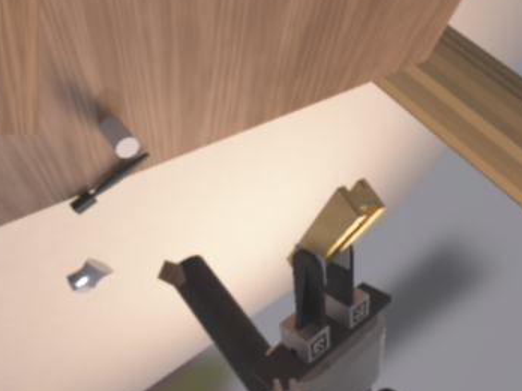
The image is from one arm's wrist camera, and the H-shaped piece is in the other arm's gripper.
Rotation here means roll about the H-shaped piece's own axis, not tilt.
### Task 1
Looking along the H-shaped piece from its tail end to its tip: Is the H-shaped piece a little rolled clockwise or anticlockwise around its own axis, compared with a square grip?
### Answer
Anticlockwise
